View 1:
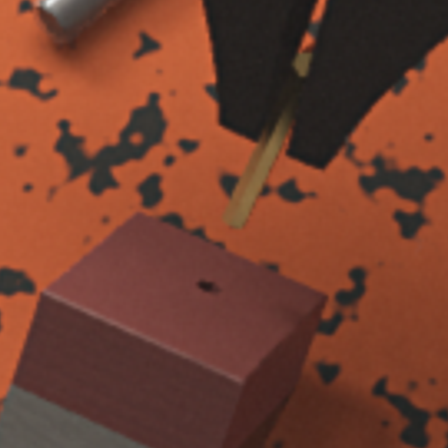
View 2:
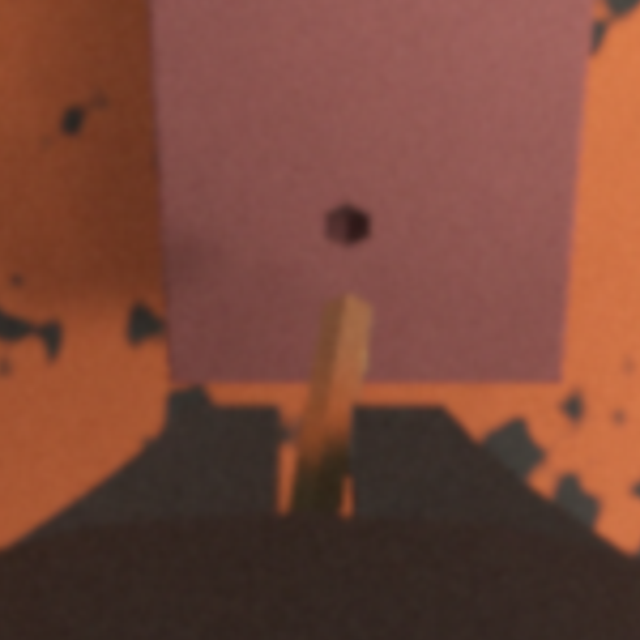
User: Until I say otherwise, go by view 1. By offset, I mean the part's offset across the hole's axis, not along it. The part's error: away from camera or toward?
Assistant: Away from the camera.

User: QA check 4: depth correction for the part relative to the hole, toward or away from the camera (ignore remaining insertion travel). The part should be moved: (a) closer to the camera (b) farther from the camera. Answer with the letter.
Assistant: a

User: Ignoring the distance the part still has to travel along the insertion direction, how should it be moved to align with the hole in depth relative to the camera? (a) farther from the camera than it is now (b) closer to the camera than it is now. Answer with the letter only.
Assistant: b

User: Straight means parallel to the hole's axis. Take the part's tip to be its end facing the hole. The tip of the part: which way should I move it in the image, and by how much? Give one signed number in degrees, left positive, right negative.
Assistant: -6°

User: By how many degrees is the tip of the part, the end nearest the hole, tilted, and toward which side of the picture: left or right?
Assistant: 6° to the left

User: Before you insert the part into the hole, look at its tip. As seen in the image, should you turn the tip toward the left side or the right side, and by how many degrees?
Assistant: The right side, 6 degrees
